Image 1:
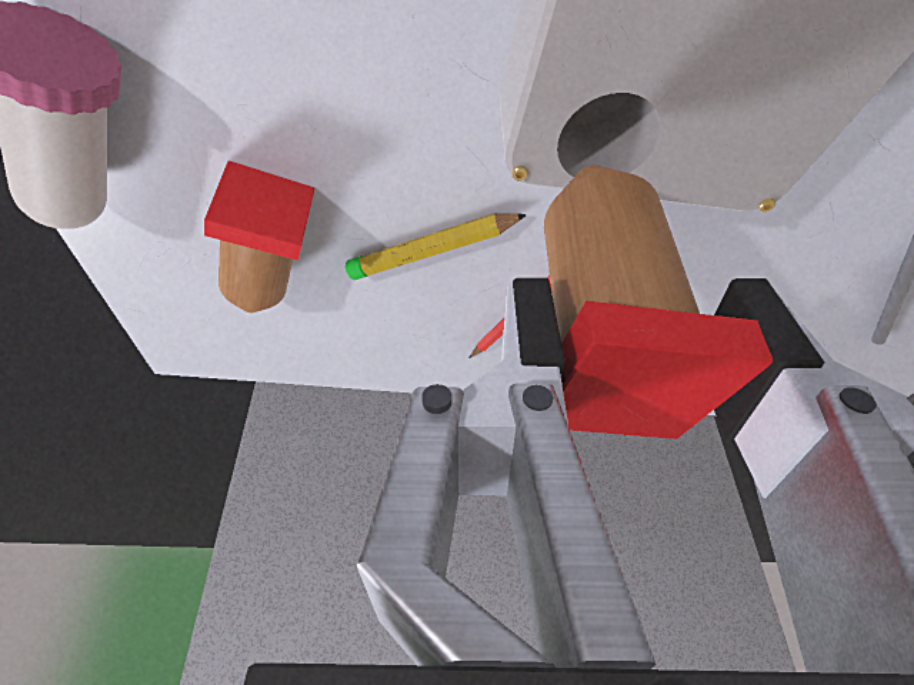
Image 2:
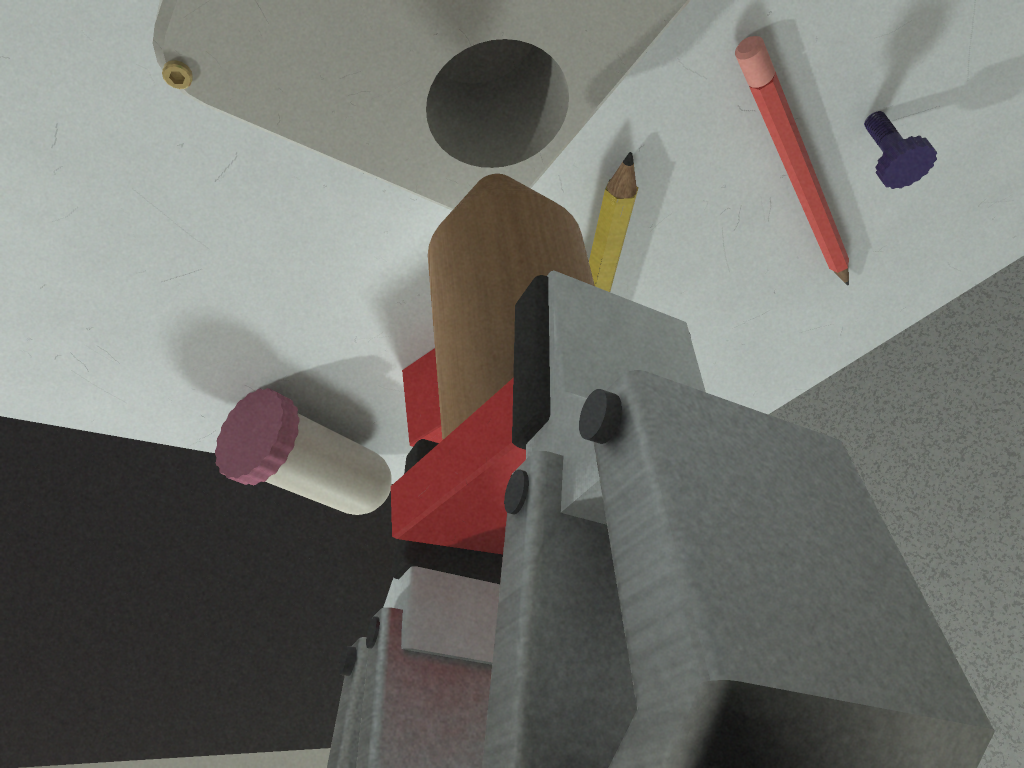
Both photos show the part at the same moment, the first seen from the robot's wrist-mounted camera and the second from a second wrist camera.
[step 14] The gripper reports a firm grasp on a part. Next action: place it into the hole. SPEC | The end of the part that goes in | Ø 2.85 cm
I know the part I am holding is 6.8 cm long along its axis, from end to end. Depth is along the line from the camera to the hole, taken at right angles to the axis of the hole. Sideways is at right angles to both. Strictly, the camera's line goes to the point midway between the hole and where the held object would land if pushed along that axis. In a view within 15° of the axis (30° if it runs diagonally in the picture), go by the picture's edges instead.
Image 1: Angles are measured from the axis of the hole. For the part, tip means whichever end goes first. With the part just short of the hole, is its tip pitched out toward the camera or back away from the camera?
Back away from the camera
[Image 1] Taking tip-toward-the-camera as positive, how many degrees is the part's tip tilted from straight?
-2 degrees
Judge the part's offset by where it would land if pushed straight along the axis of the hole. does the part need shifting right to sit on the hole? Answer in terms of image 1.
yes
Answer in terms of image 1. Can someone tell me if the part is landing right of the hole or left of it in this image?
It's landing left of it.
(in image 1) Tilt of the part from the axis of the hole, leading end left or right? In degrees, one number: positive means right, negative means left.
0
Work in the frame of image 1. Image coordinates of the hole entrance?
[607, 141]
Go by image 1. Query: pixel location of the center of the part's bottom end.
[590, 178]
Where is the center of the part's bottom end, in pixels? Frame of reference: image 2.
[495, 190]
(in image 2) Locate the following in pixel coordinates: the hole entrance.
[498, 108]
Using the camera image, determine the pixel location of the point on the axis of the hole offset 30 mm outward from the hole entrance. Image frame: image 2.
[524, 210]
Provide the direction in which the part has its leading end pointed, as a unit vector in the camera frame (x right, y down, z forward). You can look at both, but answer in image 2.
[-0.12, -0.82, 0.56]
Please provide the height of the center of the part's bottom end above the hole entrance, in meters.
0.0164 m
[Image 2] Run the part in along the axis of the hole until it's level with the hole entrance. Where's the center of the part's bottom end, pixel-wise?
[483, 138]
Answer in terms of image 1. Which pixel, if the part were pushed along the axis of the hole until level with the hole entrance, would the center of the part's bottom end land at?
[581, 142]
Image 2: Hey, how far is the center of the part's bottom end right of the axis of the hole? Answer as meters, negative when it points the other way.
-0.0044
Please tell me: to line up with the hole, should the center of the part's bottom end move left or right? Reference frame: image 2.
right
